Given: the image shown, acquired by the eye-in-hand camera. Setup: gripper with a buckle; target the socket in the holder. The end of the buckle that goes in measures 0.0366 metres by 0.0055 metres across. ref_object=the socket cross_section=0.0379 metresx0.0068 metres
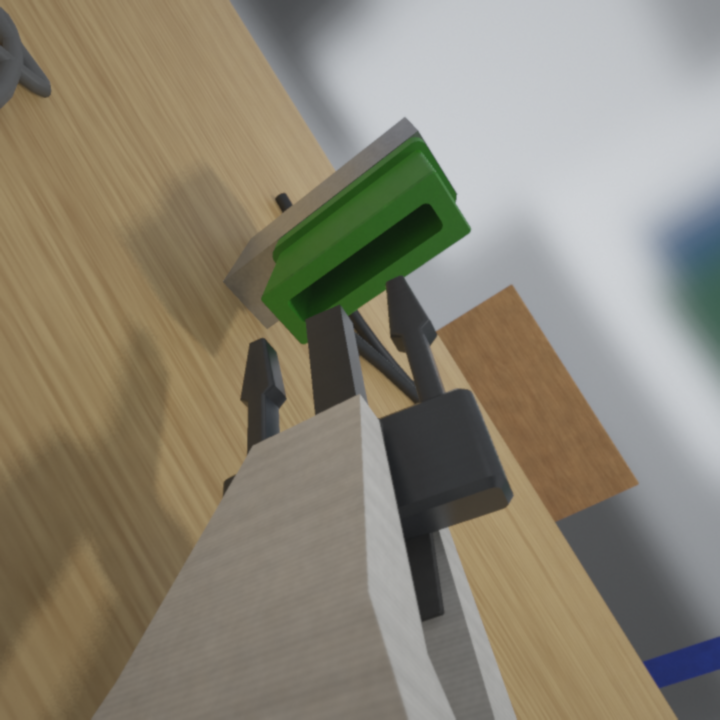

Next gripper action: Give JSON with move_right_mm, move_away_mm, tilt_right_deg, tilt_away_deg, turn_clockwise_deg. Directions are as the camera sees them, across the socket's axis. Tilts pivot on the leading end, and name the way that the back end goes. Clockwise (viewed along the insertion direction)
{"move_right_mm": 6.1, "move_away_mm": -5.2, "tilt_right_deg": -9, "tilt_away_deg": -15, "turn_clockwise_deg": -11}
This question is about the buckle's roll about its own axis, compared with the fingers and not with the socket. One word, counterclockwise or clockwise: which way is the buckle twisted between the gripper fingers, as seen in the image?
clockwise
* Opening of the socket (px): (362, 266)
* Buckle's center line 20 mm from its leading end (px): (340, 399)
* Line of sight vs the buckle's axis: 41°
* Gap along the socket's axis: 17 mm
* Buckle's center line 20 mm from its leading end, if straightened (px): (321, 375)
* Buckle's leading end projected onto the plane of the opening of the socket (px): (332, 286)
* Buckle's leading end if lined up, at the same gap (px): (362, 297)
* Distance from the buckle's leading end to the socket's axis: 8 mm
